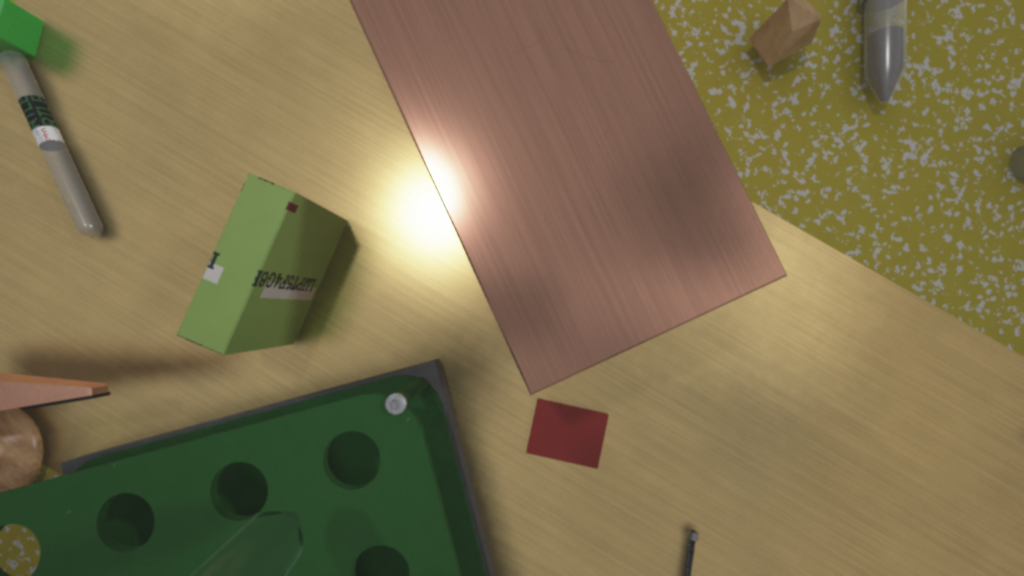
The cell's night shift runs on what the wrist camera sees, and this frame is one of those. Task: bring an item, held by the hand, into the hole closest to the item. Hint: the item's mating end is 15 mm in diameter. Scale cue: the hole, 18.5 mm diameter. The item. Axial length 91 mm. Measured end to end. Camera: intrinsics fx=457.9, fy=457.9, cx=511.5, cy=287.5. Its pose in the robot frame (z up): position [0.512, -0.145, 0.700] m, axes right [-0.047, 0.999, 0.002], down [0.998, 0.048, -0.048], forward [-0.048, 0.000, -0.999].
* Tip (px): (292, 518)
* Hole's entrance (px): (351, 460)
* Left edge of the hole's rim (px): (322, 460)
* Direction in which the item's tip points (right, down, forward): [-0.09, 0.05, 1.00]
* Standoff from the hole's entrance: 24.6 mm
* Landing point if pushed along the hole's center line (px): (329, 482)

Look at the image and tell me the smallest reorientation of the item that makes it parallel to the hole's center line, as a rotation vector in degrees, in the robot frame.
[5, 0, 0]

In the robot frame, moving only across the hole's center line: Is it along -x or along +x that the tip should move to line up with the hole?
-x

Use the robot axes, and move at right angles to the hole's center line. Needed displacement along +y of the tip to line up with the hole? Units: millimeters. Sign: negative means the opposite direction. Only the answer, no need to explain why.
+6.7

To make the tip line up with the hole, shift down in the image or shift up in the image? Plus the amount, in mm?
7.1 mm up

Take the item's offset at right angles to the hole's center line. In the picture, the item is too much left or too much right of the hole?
Too much left

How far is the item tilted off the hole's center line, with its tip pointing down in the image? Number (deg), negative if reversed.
0

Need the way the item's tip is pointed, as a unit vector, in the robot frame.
[0.01, -0.08, -1.00]

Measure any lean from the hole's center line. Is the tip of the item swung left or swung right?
It's swung left.

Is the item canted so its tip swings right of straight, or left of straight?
Left

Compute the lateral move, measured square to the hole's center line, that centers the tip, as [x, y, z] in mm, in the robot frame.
[-7.4, 6.7, 0.0]
